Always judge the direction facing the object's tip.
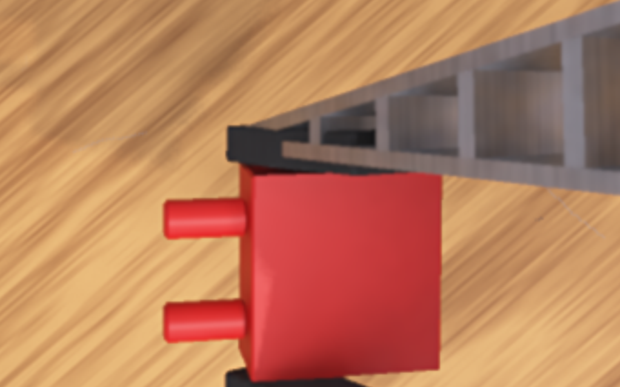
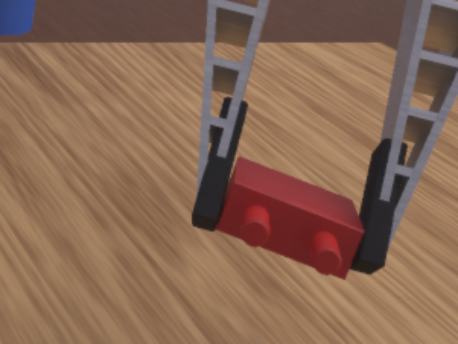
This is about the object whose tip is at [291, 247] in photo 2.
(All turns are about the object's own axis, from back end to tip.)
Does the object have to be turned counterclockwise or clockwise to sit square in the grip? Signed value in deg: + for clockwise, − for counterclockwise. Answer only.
-6.6
